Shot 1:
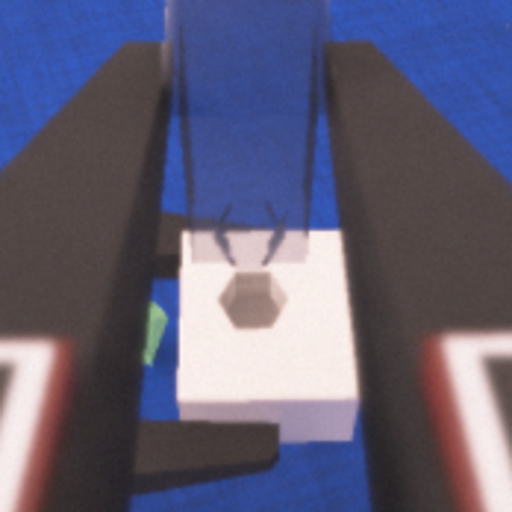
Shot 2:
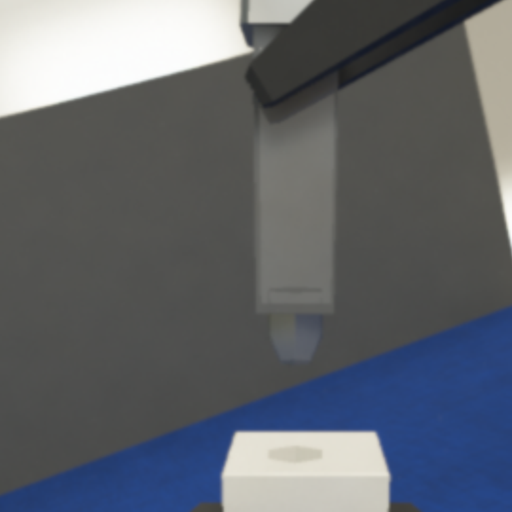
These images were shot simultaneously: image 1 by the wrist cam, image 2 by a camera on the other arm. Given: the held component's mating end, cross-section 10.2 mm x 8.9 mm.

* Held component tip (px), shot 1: (249, 251)
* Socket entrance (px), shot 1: (253, 299)
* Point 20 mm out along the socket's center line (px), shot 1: (253, 239)
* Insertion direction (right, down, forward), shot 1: [-0.03, 0.59, 0.81]
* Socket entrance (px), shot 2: (295, 454)
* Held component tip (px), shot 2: (295, 362)
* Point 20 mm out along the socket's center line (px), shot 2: (294, 341)
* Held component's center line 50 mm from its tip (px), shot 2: (296, 32)
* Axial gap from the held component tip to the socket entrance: 17 mm
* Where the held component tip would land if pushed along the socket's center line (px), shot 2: (295, 454)
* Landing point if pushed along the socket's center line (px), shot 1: (249, 300)
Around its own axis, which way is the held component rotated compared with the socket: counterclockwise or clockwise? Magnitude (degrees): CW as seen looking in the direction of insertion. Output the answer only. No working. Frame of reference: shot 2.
0 degrees
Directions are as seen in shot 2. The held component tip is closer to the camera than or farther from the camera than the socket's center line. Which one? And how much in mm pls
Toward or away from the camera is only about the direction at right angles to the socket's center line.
Closer, 1 mm
